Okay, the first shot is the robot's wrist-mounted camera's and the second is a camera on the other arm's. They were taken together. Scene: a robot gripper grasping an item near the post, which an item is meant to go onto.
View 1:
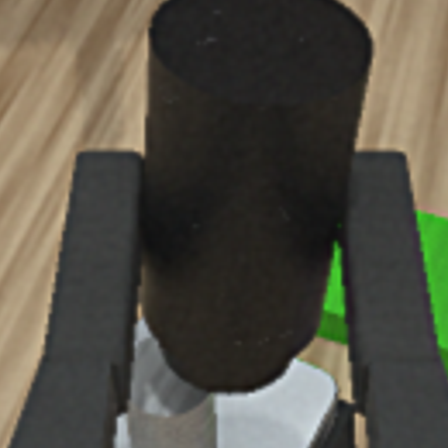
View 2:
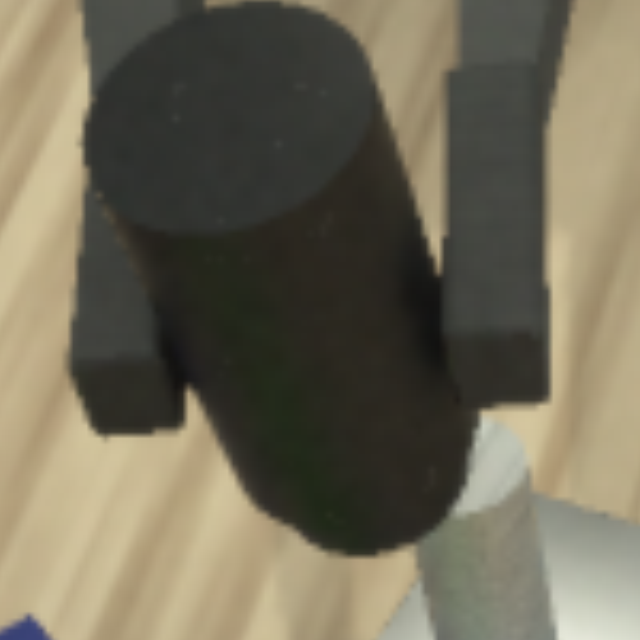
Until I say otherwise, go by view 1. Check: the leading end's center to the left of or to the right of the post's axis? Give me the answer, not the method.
right

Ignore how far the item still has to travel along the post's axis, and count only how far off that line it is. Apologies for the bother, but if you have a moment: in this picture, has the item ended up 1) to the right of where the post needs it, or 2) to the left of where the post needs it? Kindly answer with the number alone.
1

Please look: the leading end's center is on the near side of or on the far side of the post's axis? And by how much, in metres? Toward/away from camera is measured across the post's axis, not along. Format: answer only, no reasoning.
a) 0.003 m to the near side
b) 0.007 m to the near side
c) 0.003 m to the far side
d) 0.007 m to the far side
c

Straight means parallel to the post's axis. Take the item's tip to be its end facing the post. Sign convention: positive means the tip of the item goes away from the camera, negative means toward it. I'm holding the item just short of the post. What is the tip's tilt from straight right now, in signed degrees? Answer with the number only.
-7

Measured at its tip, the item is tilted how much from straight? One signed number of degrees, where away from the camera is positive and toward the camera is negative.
-7°
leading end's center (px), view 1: x=227, y=339
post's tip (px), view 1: x=168, y=373
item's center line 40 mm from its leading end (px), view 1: x=253, y=108
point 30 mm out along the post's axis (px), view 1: x=159, y=236
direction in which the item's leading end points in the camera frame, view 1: [-0.08, 0.77, 0.64]
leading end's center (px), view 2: x=374, y=475
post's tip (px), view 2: x=461, y=464
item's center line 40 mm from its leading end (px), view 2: x=260, y=197
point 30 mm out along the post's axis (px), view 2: x=414, y=232
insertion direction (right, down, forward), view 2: [0.12, 0.56, 0.82]
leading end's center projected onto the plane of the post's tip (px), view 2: x=379, y=497
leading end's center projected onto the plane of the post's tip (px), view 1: x=227, y=352

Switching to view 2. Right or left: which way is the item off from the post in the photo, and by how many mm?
Left, 8 mm
